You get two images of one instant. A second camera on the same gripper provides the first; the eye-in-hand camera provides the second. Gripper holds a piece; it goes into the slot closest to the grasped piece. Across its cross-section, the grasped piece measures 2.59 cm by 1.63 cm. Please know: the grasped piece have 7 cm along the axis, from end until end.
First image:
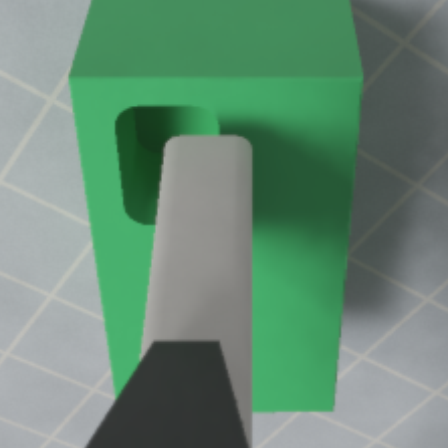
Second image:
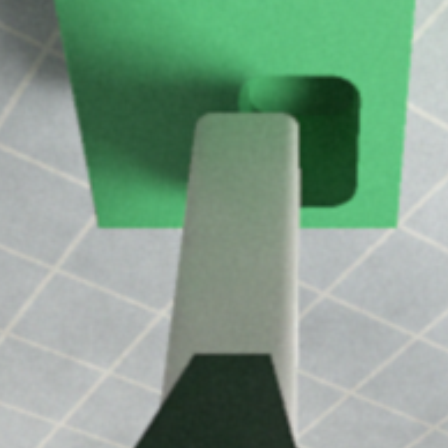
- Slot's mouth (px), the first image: (169, 168)
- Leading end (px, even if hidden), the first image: (210, 186)
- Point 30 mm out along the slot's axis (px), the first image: (157, 271)
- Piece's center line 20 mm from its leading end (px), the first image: (206, 259)
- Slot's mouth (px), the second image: (299, 145)
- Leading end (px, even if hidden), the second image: (249, 172)
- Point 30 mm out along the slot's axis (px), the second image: (298, 277)
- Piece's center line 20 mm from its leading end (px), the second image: (243, 258)
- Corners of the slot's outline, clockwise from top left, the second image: (236, 75), (362, 75), (356, 208), (244, 208)
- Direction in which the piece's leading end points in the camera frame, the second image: [0.00, -0.66, 0.75]
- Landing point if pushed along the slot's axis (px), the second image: (251, 147)
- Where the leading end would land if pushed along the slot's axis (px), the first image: (211, 167)
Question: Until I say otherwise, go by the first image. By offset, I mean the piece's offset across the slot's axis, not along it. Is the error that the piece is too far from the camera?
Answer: No
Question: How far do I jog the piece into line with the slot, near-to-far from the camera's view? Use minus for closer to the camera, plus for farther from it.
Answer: +1.3 mm
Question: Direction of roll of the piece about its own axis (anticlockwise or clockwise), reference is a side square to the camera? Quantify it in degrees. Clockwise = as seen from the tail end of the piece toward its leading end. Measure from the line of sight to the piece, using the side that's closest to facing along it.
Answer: 4° anticlockwise
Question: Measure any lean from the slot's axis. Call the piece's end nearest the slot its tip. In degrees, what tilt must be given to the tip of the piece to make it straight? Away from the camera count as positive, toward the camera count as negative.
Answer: +2°
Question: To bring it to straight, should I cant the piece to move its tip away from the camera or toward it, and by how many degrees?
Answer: Tip away from the camera, 2°
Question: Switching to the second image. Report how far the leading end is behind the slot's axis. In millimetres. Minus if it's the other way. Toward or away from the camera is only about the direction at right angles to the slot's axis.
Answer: 0.8
